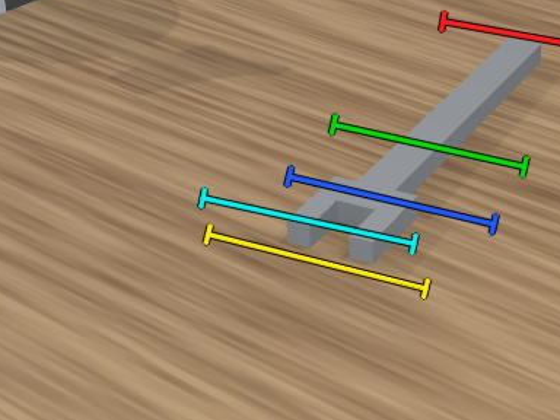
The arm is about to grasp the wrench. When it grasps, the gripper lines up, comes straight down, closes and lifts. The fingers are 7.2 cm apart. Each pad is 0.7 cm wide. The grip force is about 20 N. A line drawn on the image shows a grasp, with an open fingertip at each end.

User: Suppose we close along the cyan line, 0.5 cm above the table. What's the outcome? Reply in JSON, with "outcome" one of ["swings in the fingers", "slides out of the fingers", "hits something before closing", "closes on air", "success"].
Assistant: {"outcome": "success"}
